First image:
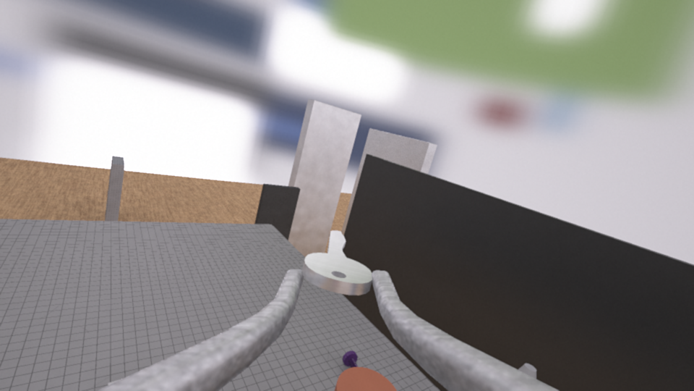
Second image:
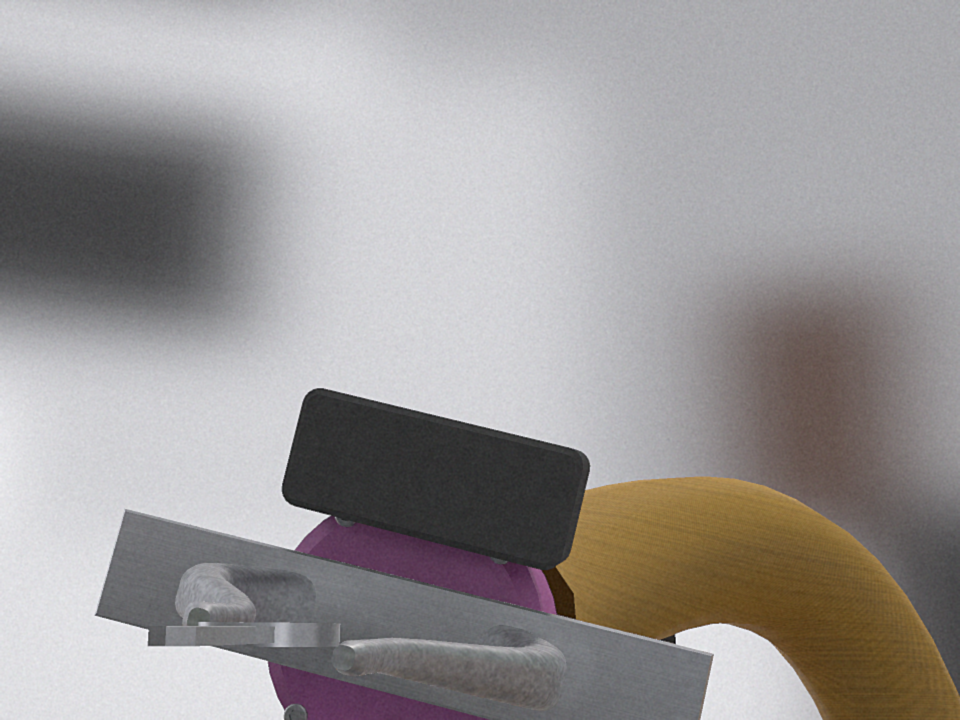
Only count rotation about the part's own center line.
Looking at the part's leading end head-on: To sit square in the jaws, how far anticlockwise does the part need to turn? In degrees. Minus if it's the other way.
-13
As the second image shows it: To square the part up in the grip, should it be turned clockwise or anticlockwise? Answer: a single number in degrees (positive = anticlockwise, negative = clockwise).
-13
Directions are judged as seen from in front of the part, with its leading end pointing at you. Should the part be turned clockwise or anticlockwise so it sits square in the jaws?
clockwise
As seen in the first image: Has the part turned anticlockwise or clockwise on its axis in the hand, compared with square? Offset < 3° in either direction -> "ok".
clockwise
